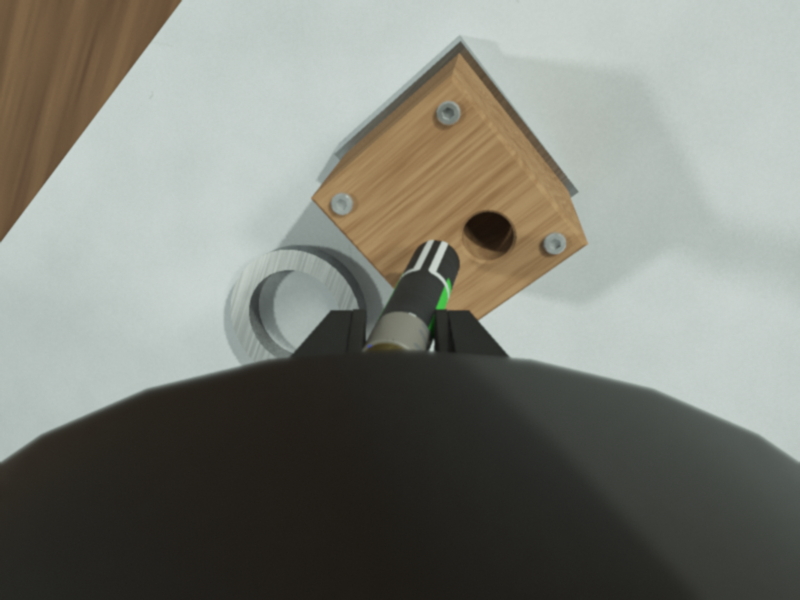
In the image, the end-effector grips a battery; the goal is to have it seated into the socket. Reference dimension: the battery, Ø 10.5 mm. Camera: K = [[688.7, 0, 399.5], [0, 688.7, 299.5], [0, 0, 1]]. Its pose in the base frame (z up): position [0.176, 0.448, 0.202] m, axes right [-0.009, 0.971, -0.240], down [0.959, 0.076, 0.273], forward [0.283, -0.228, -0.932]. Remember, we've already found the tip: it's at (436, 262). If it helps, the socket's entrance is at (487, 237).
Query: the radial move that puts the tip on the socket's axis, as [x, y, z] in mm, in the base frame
[-1.8, 10.9, -1.2]

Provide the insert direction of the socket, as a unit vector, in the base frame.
[-0.15, -0.13, -0.98]

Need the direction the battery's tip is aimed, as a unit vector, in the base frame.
[-0.18, -0.02, -0.98]

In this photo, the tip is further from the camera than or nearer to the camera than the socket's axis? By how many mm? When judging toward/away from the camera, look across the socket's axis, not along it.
Further, 2.4 mm

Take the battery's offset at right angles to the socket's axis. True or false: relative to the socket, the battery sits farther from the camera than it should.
True

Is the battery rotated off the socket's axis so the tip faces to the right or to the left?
Right

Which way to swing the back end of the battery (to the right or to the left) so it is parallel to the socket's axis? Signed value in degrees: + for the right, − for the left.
6

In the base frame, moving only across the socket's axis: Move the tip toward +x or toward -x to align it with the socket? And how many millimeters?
-x, 1.8 mm

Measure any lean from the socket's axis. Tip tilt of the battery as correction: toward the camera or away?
As correction, the tip should be tilted 2° away from the camera.

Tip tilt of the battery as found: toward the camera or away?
As found, the tip is tilted 2° toward the camera.

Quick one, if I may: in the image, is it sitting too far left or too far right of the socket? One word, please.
left

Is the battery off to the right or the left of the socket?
It's off to the left.

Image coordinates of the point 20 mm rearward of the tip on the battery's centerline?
(417, 302)

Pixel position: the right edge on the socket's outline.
(513, 239)

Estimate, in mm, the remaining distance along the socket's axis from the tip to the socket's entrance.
11.5 mm

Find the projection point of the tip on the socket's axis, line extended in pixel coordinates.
(487, 255)

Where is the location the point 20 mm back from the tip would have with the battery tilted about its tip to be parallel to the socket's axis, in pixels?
(429, 301)

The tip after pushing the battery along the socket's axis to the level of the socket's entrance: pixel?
(439, 243)
